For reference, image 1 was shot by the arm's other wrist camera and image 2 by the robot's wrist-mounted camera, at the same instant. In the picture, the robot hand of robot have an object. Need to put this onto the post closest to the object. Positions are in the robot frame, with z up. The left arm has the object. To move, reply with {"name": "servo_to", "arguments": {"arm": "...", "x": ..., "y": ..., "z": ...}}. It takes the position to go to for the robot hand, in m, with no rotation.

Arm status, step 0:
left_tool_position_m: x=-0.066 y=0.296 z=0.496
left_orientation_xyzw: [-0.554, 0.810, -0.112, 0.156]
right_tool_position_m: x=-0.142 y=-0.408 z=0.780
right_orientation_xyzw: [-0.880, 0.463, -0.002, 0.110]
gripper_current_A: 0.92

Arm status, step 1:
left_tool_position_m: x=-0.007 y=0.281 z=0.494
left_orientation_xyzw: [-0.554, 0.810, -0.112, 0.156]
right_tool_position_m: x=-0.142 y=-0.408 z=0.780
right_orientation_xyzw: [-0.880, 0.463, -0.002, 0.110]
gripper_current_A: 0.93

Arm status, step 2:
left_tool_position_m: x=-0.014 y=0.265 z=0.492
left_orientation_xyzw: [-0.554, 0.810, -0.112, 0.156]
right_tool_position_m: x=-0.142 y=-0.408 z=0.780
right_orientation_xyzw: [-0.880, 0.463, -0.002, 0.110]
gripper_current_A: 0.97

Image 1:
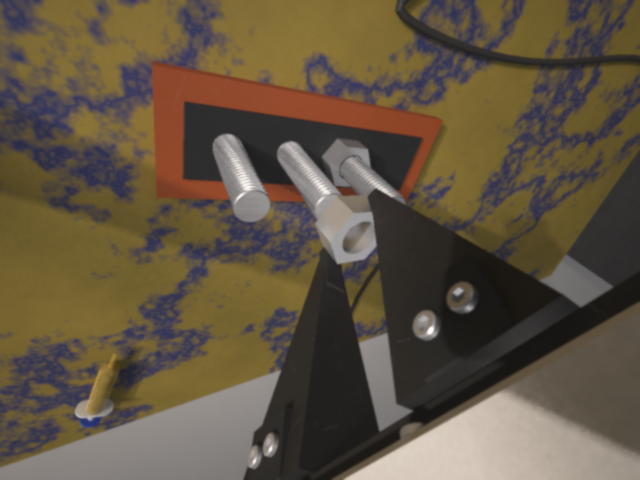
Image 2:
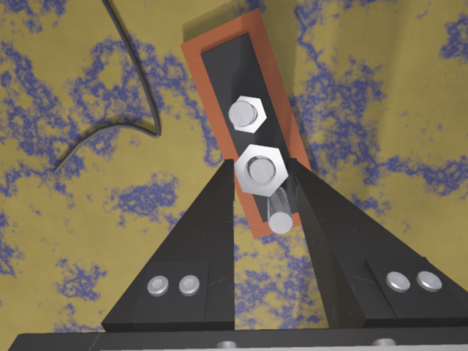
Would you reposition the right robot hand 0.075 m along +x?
{"name": "servo_to", "arguments": {"arm": "right", "x": -0.067, "y": -0.408, "z": 0.780}}
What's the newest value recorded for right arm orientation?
[-0.880, 0.463, -0.002, 0.110]
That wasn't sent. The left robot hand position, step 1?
x=-0.007 y=0.281 z=0.494
